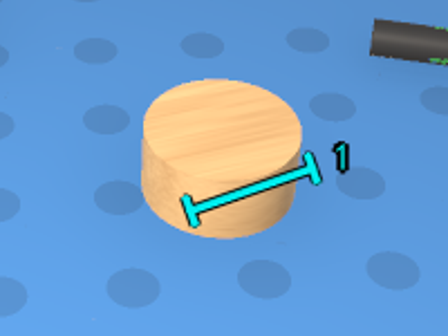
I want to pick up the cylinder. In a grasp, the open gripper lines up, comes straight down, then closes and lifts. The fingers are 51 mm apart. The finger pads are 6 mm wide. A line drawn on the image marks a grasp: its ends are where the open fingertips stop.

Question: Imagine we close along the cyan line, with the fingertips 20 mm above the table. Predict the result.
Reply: It slips out as the fingers close.
